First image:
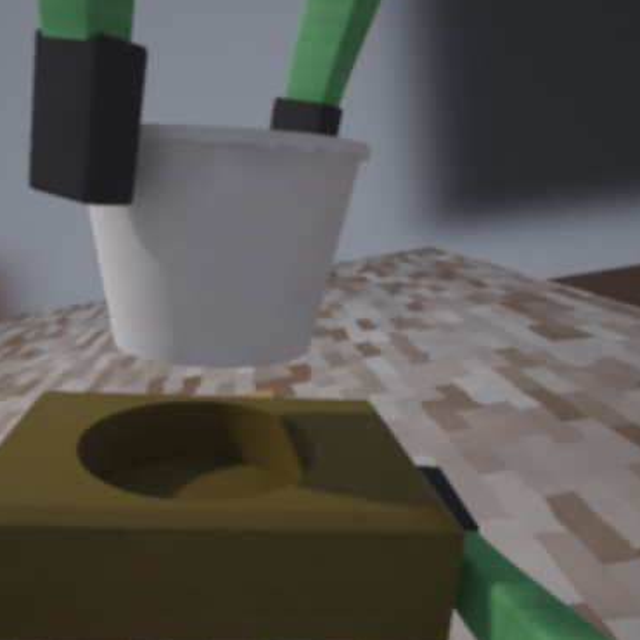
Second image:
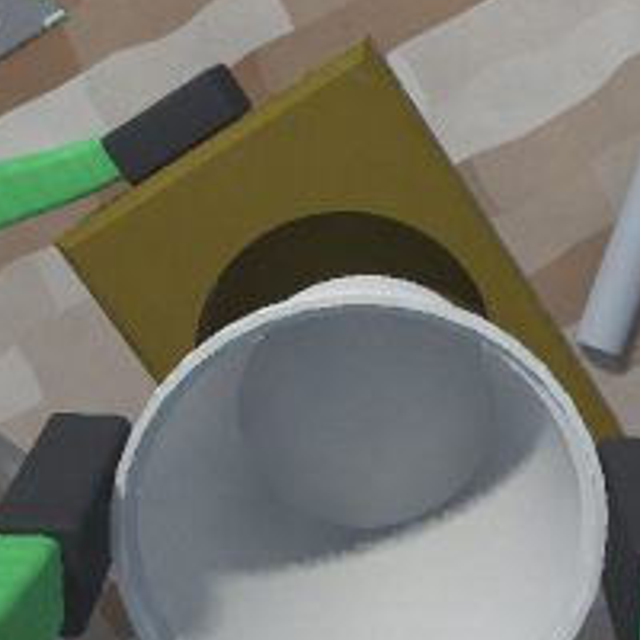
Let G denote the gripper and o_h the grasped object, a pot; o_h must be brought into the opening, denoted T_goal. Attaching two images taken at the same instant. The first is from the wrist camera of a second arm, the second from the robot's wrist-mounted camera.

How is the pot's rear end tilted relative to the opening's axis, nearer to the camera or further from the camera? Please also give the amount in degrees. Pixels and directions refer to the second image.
0.0°
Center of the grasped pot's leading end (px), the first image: [213, 340]
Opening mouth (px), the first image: [198, 441]
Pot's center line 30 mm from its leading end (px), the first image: [219, 181]
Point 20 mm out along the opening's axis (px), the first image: [201, 344]
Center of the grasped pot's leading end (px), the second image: [367, 405]
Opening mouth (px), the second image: [345, 357]
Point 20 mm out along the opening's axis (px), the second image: [339, 405]
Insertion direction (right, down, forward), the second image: [-0.05, -0.18, 0.98]
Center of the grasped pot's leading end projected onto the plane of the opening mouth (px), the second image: [370, 358]
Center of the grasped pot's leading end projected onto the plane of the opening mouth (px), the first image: [210, 435]
